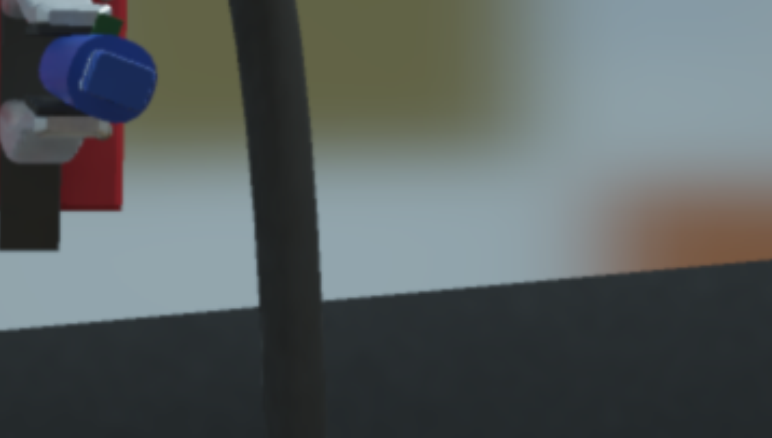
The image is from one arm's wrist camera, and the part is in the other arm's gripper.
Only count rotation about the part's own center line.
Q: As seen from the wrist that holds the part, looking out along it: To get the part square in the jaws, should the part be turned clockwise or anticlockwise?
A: clockwise

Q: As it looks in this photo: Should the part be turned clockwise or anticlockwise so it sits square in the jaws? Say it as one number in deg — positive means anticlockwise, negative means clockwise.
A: 19

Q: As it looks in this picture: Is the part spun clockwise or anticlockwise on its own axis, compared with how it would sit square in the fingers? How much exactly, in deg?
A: clockwise, 19 degrees
